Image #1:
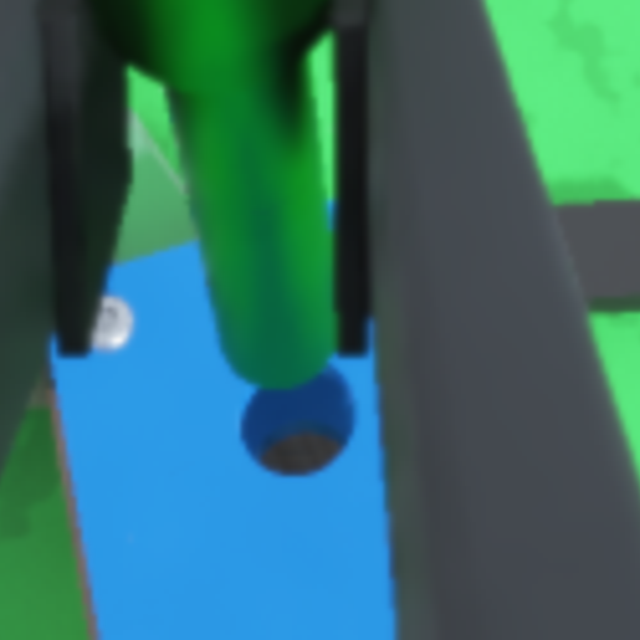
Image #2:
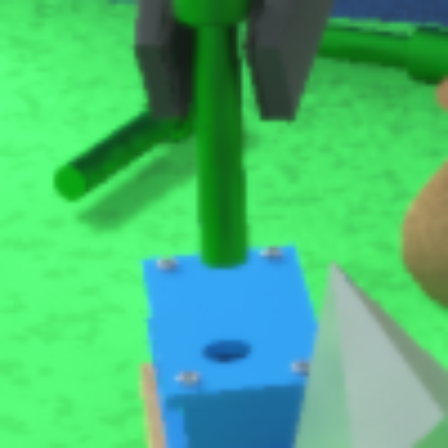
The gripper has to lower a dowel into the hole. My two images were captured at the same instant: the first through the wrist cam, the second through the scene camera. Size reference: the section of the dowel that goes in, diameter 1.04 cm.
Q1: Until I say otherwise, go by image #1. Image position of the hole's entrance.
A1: (297, 414)
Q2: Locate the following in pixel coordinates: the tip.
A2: (279, 325)
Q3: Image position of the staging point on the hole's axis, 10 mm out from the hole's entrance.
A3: (292, 366)
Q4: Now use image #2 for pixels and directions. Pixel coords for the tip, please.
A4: (224, 259)
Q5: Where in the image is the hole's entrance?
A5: (227, 351)
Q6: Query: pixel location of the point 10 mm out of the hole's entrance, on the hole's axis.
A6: (224, 307)
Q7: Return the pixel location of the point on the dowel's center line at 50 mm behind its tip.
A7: (214, 33)
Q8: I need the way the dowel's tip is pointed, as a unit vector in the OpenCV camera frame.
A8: [0.04, 0.98, 0.21]
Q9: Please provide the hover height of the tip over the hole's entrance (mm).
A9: 20.4 mm
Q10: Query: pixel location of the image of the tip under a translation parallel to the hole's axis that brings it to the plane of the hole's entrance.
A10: (230, 348)
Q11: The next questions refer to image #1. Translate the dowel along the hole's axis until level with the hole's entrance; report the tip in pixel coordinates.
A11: (290, 426)
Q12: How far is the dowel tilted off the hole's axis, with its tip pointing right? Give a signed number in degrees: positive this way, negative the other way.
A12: 1
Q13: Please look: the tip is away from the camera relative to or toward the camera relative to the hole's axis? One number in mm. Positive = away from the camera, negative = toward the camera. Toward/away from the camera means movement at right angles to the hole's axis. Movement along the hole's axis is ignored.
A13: -0.9
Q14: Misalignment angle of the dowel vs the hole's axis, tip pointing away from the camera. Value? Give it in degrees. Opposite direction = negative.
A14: 1
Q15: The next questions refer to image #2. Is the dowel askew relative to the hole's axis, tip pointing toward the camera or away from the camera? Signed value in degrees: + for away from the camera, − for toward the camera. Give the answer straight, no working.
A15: -1
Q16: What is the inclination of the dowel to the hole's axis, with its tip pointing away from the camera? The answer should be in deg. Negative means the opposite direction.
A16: -1
